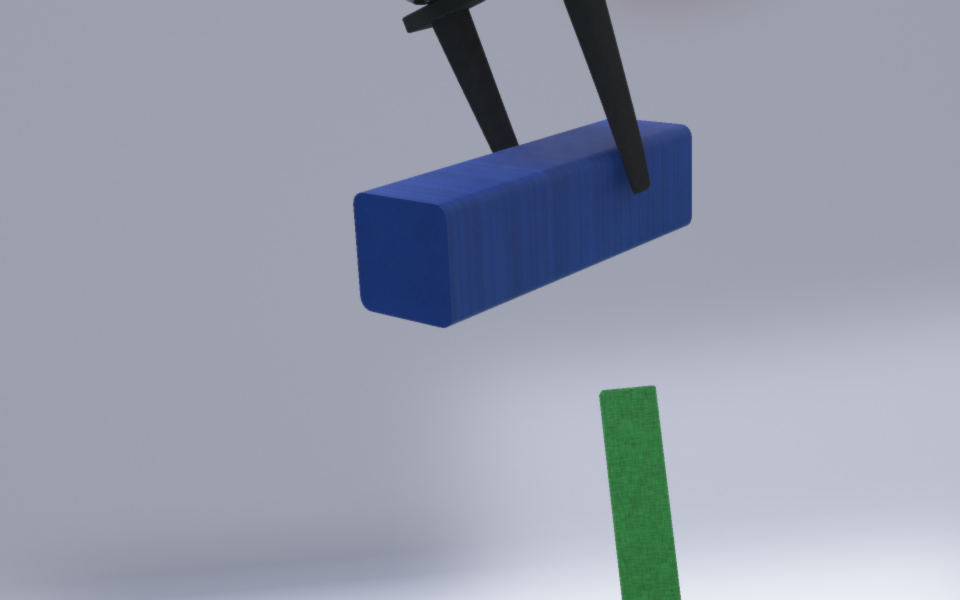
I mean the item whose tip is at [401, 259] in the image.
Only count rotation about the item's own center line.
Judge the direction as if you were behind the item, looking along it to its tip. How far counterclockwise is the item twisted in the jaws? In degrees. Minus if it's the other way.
21.9

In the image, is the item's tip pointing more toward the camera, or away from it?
toward
